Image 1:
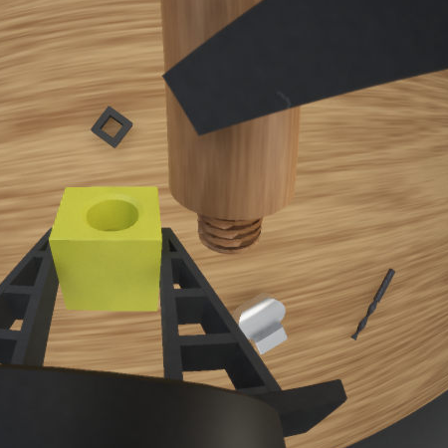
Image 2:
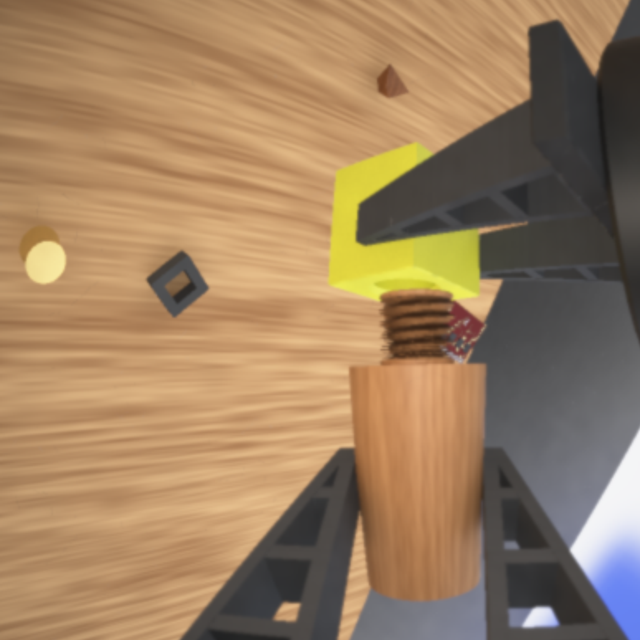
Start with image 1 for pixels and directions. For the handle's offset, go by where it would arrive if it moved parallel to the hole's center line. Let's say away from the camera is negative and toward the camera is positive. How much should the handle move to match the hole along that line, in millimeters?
-22.8 mm

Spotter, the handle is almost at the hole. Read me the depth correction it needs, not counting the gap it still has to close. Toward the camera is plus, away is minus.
-22.8 mm

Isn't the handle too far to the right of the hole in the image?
Yes

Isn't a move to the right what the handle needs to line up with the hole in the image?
No

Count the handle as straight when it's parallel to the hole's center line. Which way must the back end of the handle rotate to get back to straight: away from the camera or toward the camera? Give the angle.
Toward the camera, 2°

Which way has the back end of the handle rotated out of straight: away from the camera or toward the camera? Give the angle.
Away from the camera, 2°

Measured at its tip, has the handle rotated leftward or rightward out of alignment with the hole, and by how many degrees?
Rightward, 7°
